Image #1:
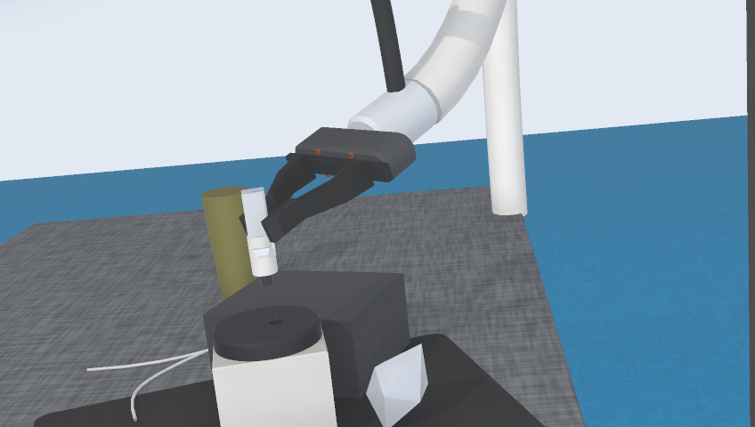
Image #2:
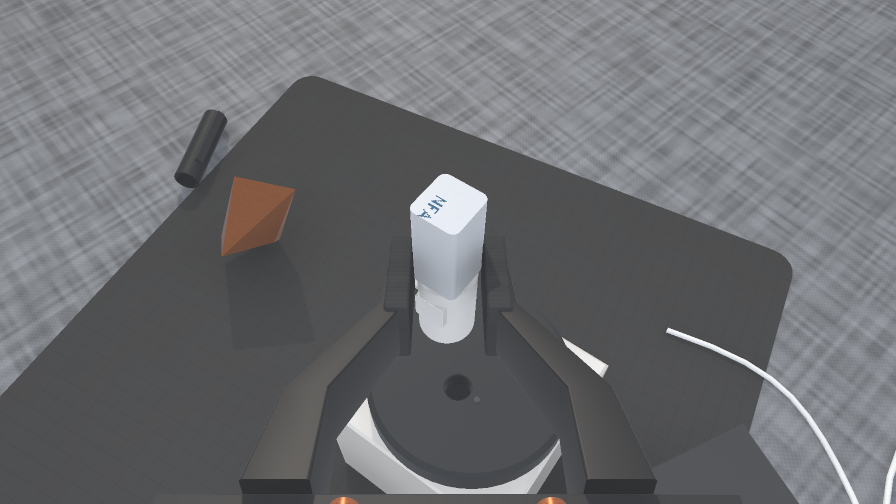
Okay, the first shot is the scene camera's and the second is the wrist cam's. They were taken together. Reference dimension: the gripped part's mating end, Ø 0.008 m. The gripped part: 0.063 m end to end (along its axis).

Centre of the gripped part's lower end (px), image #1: (267, 283)
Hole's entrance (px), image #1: (276, 322)
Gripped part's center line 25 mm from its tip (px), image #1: (261, 247)
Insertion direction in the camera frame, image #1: [0.10, 0.97, 0.24]
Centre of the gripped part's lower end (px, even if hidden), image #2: (446, 331)
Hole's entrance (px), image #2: (457, 387)
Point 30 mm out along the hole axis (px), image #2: (459, 348)
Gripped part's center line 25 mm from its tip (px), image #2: (447, 288)
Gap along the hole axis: 29.4 mm
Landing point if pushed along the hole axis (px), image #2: (446, 370)
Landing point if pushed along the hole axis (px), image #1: (272, 326)

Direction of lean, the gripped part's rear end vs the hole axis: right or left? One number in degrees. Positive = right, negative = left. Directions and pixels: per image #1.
-1

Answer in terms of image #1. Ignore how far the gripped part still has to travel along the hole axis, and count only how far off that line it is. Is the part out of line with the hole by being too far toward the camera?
Yes

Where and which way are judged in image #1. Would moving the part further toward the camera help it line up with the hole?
No

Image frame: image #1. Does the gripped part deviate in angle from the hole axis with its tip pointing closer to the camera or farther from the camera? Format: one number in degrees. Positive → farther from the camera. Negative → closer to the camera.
0

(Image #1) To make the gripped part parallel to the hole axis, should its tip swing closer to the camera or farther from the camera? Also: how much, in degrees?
0°

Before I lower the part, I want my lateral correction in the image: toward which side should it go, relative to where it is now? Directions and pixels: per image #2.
The right.

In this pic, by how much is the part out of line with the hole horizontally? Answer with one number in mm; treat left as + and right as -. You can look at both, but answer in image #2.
+4.1 mm
